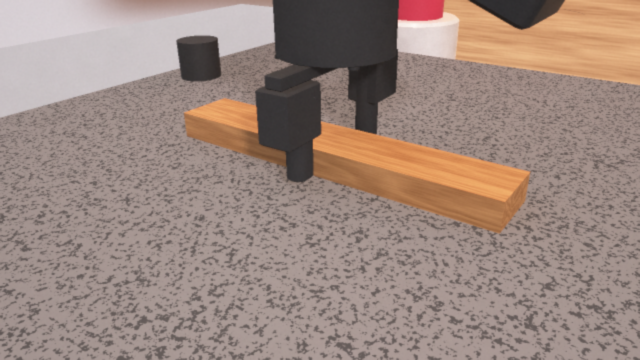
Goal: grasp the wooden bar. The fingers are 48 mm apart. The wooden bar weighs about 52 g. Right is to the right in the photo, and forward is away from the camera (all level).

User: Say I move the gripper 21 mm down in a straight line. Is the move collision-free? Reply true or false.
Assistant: false
